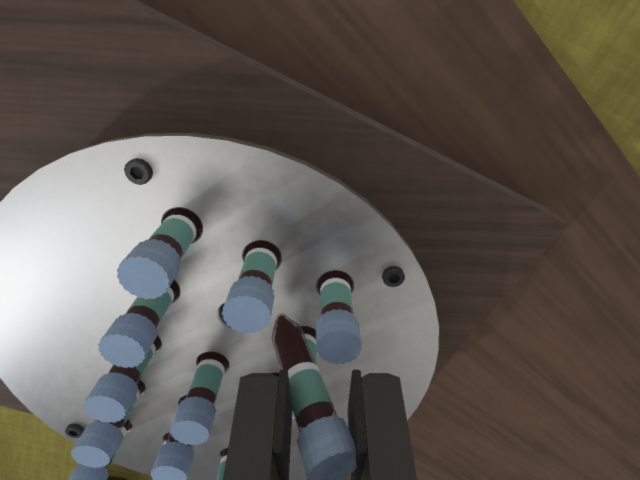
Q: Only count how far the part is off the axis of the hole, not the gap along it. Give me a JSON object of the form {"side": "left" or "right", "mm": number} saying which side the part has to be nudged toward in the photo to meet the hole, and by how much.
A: {"side": "left", "mm": 12}
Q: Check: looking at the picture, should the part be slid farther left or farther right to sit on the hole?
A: Farther left
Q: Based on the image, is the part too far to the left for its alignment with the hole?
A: No
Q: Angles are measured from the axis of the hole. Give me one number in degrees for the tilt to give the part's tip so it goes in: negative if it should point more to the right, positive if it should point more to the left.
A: -19.0°
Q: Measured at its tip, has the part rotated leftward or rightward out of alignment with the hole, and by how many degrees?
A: Leftward, 19.0°
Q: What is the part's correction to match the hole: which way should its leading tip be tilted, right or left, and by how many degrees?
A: Right, 19.0 degrees
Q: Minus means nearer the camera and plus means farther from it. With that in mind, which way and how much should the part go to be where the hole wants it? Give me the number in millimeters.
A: +8 mm
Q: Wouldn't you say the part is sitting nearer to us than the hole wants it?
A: Yes
